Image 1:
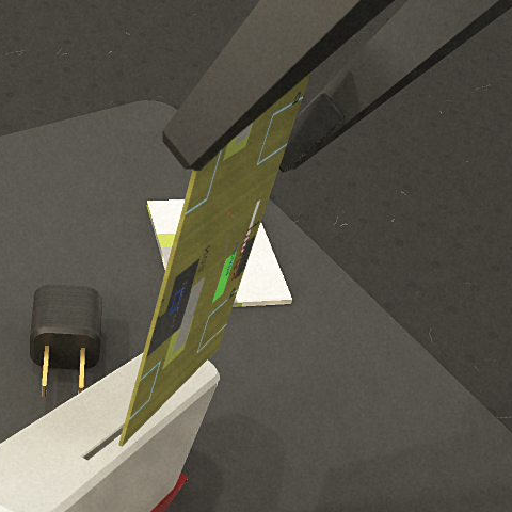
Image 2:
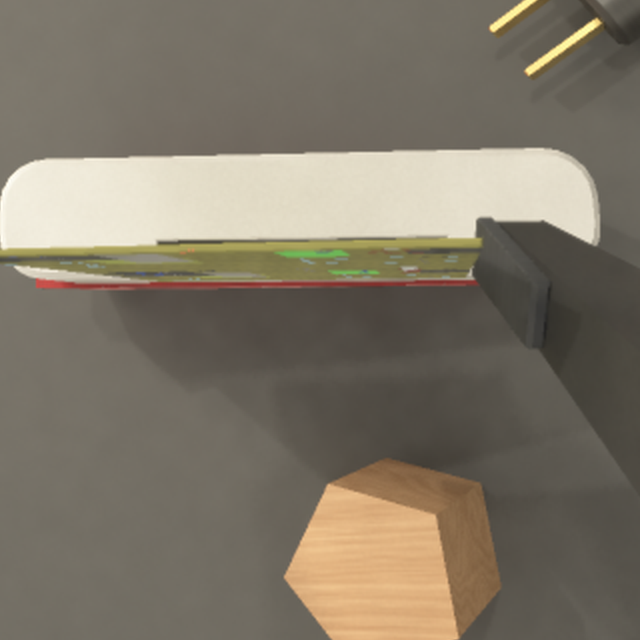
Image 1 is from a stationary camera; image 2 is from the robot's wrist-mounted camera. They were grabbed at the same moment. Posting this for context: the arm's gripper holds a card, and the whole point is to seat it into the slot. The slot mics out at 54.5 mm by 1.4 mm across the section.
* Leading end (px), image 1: [172, 393]
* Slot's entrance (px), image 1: [135, 418]
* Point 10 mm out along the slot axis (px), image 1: [147, 386]
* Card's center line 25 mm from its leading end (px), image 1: [197, 311]
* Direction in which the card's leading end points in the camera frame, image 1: [-0.21, 0.76, 0.62]
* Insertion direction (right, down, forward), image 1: [-0.30, 0.82, 0.48]
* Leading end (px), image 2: [305, 277]
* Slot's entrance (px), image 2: [300, 242]
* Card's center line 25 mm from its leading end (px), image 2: [285, 272]
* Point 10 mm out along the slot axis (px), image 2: [302, 239]
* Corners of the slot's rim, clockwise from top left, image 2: [161, 240], [442, 237], [443, 244], [162, 248]
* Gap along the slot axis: 11.8 mm
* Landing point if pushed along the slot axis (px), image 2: [302, 278]
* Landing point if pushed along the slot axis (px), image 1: [158, 430]
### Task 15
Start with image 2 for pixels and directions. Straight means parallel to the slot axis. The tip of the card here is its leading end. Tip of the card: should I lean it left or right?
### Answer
Left.
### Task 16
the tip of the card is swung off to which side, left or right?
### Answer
right
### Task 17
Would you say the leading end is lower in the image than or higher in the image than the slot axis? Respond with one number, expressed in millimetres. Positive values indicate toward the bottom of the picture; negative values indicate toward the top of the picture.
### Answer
6.8
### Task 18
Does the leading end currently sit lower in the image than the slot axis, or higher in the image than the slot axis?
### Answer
Lower
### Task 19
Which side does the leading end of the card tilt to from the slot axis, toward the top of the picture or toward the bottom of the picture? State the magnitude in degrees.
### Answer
Down, 1 degree
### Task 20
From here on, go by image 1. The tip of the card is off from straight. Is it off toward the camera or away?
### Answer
away
